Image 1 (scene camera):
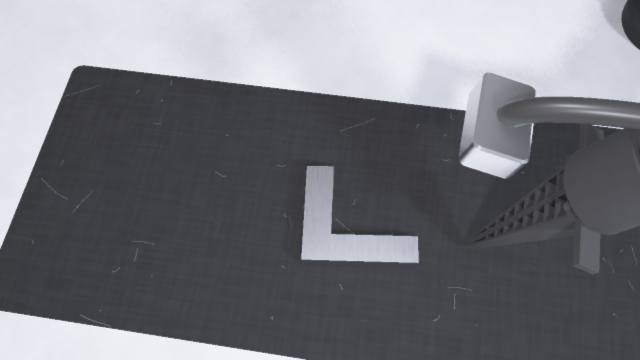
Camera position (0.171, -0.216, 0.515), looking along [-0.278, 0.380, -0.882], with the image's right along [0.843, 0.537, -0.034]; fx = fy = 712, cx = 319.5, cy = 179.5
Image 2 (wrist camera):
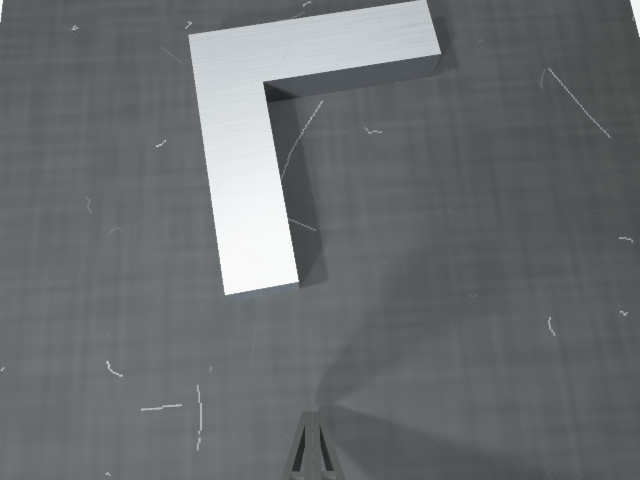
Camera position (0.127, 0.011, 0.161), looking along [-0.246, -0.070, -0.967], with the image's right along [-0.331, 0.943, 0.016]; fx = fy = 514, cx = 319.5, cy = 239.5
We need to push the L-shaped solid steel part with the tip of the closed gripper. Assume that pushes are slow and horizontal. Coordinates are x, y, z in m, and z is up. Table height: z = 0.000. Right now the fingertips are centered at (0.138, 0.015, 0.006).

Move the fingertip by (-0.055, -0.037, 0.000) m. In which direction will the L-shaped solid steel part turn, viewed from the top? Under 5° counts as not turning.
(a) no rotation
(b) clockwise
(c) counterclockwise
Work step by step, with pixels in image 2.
The push goes from (312, 419) to (260, 205).
In image 2, it goes mostly up.
The center of mass is at (285, 114).
The push's line passes left of the center of mass.
Pushing up, left of the center of mass, turns it clockwise.
Answer: b

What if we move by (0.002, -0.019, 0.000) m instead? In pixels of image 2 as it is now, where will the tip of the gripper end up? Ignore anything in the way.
(249, 404)

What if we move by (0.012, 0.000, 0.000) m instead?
(297, 462)
